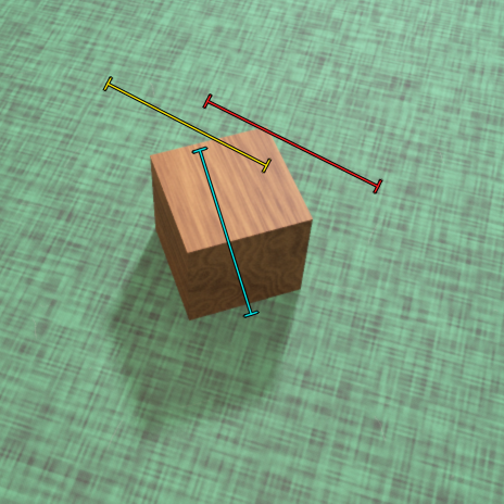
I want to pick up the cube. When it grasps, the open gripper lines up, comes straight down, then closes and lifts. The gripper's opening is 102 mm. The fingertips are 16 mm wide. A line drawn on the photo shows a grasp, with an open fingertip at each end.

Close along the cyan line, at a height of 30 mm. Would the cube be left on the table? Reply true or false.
false
